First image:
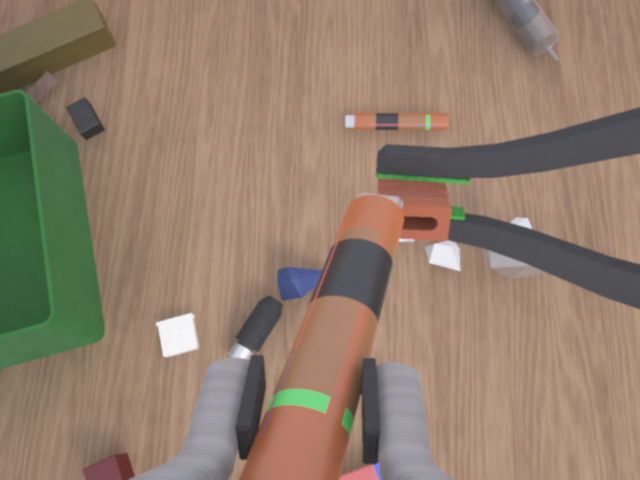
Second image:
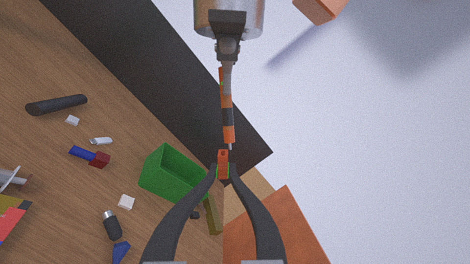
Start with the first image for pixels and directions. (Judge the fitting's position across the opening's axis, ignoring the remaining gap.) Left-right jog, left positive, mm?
-7.5 mm
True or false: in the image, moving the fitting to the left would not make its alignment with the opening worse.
False
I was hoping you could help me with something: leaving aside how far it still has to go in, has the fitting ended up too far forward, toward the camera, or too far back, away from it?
forward
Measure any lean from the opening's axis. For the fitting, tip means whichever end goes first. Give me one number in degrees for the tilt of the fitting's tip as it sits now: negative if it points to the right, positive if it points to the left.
-10°
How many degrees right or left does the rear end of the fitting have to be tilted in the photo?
10° right.
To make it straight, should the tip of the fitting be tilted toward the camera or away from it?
The tip should be tilted 4° away from the camera.
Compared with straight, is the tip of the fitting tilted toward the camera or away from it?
The tip is tilted 4° toward the camera.
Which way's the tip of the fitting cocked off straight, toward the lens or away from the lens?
Toward
